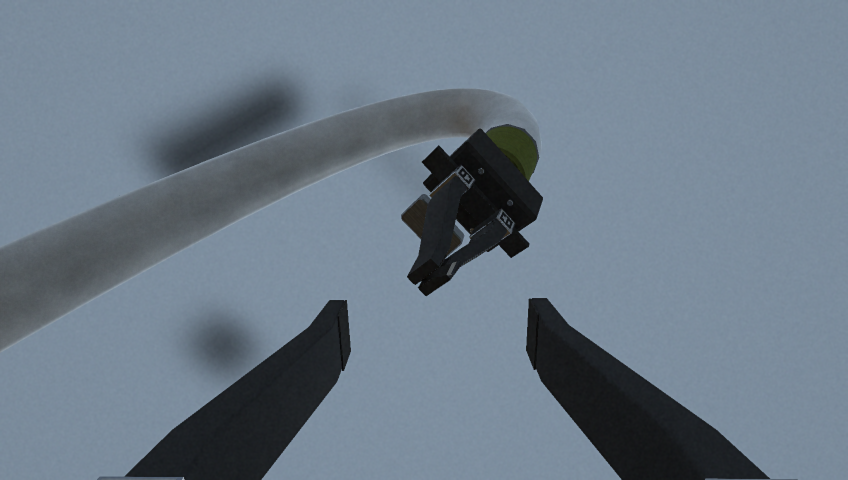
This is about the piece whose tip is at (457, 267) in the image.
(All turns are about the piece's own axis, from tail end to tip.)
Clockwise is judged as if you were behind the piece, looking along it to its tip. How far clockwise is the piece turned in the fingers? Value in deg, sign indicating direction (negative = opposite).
15
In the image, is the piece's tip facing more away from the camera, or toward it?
Toward
